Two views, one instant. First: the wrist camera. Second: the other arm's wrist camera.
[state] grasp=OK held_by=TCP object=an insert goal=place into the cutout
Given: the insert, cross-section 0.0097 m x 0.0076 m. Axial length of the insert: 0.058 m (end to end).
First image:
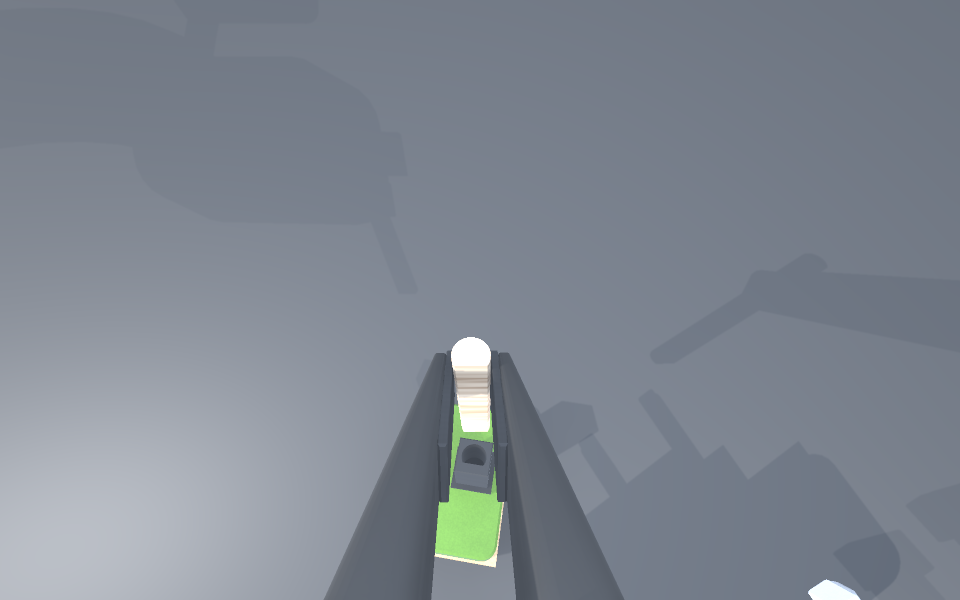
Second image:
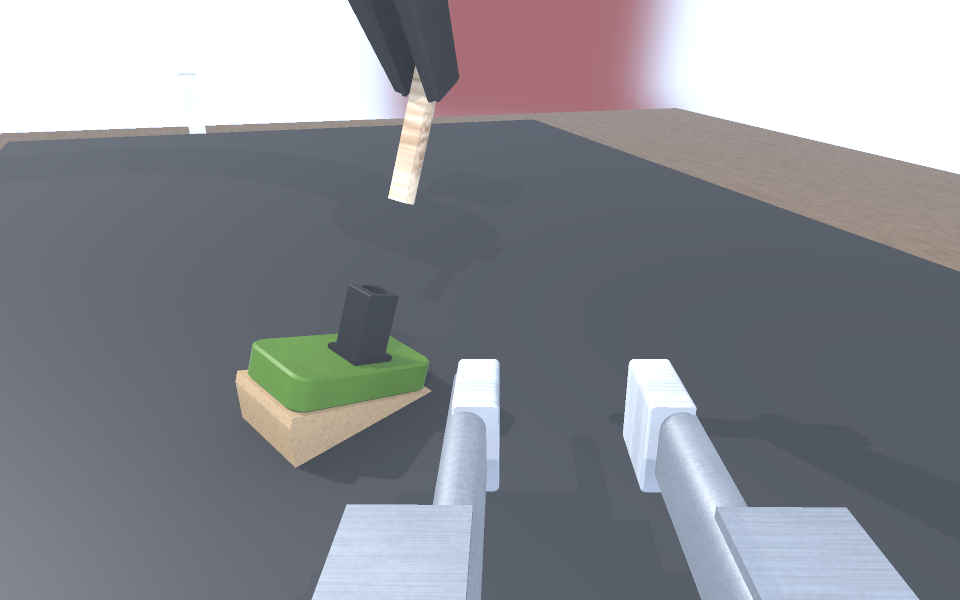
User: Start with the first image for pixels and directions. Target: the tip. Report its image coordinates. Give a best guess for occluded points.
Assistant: [475, 423]
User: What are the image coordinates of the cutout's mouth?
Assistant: [474, 456]
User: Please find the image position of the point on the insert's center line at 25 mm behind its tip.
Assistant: [474, 399]
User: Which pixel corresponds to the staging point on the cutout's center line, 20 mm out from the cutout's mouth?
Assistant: [474, 444]
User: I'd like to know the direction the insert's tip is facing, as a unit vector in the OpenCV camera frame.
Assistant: [0.02, 0.49, 0.87]
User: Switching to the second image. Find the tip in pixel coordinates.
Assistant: [401, 201]
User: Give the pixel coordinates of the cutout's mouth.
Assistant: [374, 289]
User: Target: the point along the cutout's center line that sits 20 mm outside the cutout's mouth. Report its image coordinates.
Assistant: [385, 238]
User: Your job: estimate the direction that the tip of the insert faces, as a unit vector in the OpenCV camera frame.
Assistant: [-0.24, 0.95, 0.21]
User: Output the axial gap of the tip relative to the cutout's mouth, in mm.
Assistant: 35
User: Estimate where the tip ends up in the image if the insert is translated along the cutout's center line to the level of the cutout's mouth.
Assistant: [380, 289]
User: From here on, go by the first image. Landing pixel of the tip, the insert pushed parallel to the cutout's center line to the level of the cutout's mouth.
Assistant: [475, 448]
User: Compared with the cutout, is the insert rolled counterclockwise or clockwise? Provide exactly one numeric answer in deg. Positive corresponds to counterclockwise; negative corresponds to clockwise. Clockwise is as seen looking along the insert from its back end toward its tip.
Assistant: 10
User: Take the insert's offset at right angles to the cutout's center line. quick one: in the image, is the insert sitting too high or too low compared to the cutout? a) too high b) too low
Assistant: a
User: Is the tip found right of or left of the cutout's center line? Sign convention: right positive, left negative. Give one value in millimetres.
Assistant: 1
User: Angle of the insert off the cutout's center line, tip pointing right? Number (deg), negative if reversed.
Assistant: 1
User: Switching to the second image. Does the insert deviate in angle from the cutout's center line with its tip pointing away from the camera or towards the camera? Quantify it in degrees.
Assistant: 1 deg towards
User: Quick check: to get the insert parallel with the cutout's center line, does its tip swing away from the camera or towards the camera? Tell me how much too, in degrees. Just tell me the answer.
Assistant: 1 deg away
